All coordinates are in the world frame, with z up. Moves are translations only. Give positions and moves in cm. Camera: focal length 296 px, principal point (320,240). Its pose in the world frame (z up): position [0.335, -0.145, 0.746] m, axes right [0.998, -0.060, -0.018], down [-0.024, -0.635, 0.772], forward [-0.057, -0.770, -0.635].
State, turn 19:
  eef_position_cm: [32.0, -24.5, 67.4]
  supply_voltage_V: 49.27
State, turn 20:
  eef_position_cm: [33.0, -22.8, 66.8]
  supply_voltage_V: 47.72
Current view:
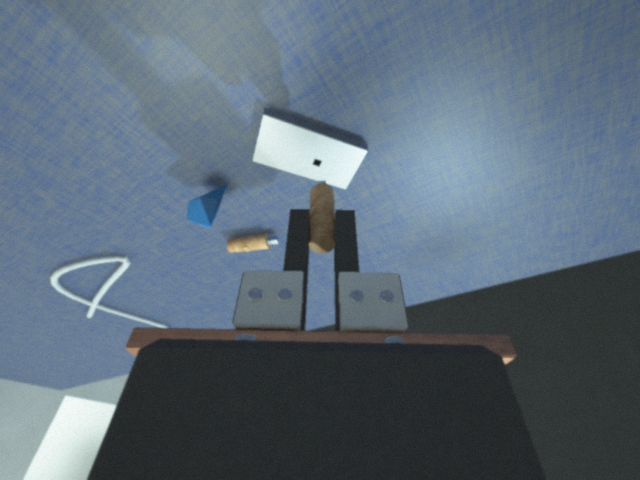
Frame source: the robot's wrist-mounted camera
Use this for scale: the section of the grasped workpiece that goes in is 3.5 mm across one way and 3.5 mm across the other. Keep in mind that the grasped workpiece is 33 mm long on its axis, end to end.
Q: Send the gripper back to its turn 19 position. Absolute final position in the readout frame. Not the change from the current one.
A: [32.0, -24.5, 67.4]
